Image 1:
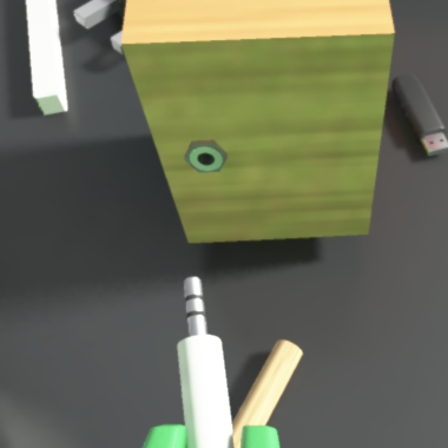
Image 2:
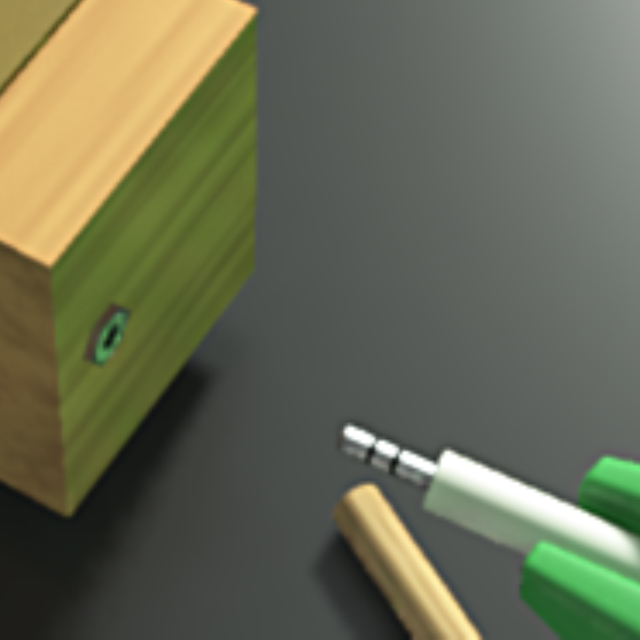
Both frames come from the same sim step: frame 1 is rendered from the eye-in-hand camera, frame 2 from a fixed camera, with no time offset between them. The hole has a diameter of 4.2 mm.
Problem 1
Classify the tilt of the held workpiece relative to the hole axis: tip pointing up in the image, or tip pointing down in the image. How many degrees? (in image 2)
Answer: 4° down
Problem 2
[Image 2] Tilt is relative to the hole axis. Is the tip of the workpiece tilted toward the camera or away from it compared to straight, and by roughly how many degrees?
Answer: Toward the camera, 7°
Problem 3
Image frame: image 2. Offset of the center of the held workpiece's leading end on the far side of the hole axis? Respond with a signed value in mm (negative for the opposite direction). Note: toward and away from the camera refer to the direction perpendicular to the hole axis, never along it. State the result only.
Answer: -6
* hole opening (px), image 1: x=206, y=159
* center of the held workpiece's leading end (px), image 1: x=191, y=279
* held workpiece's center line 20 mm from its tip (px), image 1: x=202, y=373
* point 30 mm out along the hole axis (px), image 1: x=202, y=264
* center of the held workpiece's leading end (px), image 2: x=341, y=437
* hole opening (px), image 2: x=110, y=336
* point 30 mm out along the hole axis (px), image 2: x=290, y=433
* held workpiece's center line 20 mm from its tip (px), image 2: x=476, y=498
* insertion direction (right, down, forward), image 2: [-0.84, -0.38, 0.38]
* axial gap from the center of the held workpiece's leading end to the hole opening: 38 mm
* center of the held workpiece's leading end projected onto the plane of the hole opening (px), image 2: x=106, y=312
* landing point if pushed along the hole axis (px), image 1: x=197, y=137
